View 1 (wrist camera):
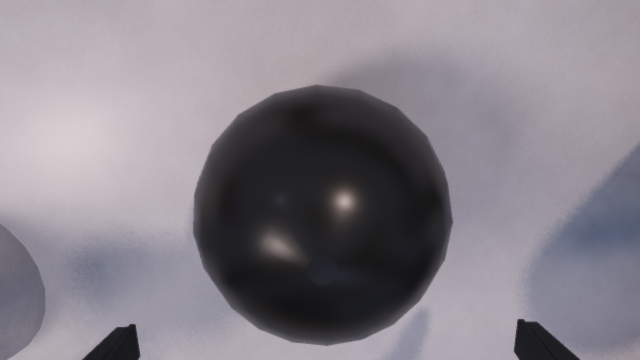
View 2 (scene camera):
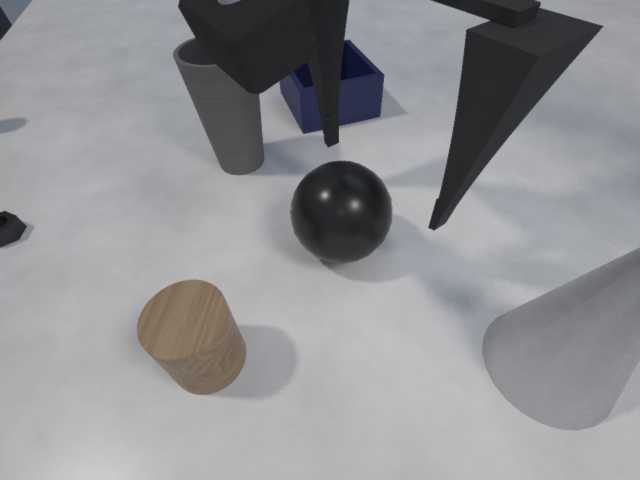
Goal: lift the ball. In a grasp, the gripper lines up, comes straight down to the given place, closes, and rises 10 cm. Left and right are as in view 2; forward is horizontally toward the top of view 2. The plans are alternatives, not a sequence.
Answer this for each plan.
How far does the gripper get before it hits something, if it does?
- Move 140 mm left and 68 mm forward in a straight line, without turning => About 27 mm
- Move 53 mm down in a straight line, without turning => About 47 mm
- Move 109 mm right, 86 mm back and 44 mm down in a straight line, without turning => About 68 mm
